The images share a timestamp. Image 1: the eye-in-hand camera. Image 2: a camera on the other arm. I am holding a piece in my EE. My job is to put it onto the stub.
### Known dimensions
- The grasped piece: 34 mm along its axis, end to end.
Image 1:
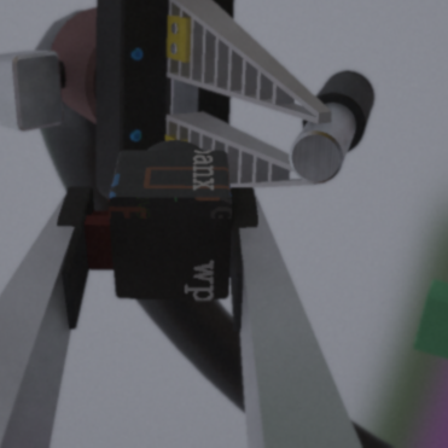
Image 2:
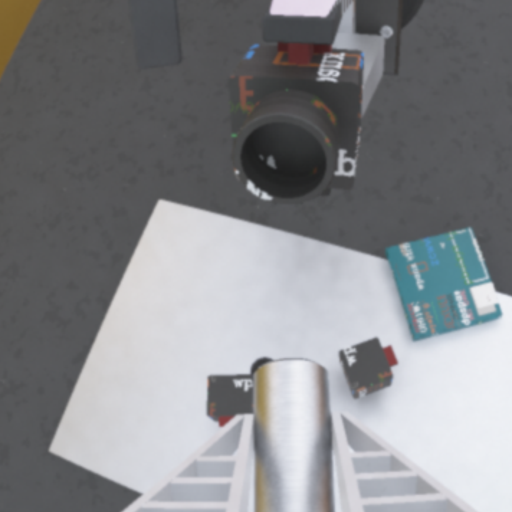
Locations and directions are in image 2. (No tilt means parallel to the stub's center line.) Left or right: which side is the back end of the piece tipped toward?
Right
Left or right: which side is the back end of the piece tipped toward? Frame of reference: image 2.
Right
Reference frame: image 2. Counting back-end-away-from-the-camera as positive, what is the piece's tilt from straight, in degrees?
18 degrees
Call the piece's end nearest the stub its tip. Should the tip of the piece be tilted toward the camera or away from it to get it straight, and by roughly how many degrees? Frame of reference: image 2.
Away from the camera, 18°
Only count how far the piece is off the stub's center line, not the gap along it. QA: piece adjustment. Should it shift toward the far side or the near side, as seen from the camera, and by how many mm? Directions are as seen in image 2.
Far side, 32.2 mm
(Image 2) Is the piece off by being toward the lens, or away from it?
Toward the lens, 32.2 mm.
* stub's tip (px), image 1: (315, 158)
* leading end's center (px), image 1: (175, 175)
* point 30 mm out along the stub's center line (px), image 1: (298, 189)
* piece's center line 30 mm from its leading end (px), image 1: (171, 239)
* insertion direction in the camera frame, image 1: [0.30, -0.18, 0.94]
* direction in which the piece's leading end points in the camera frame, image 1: [0.00, -0.38, 0.93]
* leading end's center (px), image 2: (283, 161)
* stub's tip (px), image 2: (291, 372)
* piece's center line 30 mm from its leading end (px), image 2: (304, 103)
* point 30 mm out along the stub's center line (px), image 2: (287, 257)
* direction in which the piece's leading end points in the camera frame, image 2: [-0.23, 0.66, -0.71]
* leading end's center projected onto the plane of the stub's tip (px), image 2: (288, 292)
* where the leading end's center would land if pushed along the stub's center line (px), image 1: (209, 147)
